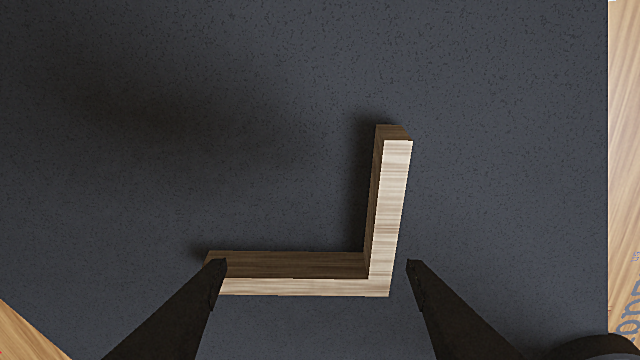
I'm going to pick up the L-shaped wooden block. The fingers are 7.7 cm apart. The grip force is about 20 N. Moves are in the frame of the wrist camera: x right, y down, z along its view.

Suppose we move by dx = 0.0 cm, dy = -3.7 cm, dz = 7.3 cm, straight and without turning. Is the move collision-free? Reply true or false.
false

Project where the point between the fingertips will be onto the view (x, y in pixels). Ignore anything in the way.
(317, 177)

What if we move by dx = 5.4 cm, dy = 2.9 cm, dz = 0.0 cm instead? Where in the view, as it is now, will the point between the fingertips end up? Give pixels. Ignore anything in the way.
(441, 330)

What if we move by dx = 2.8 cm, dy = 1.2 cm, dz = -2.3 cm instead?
(395, 314)

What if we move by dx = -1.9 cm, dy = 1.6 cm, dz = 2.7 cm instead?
(280, 280)
